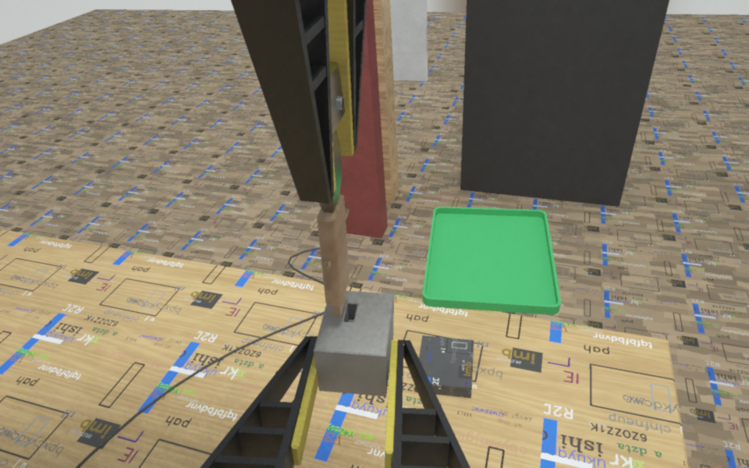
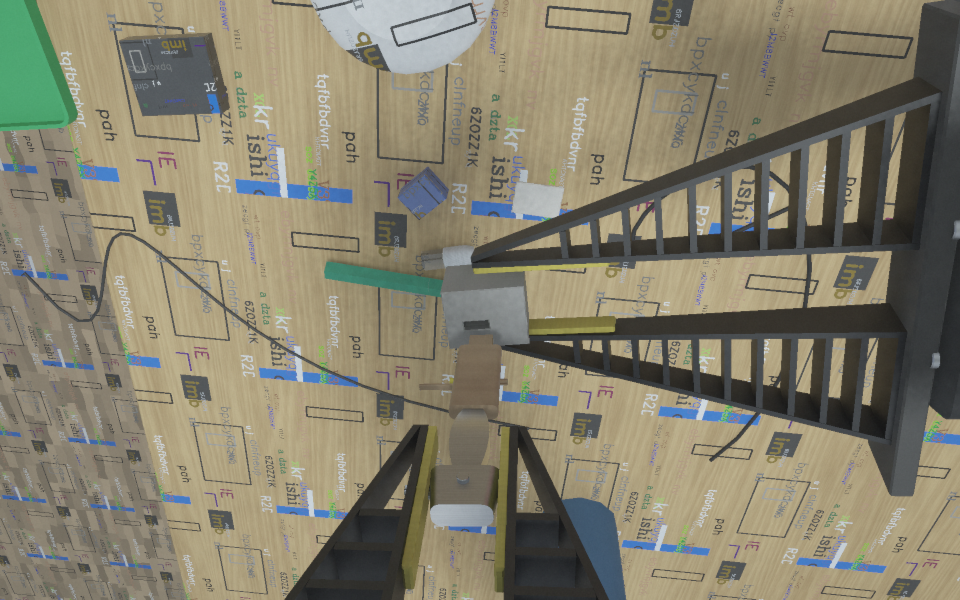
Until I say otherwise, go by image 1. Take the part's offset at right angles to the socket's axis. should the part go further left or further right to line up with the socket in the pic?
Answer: further right
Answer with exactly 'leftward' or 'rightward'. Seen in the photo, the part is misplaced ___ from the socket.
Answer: leftward
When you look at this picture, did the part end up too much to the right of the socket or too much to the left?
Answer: left
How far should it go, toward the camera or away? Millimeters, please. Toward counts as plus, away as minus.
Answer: -0.7 mm
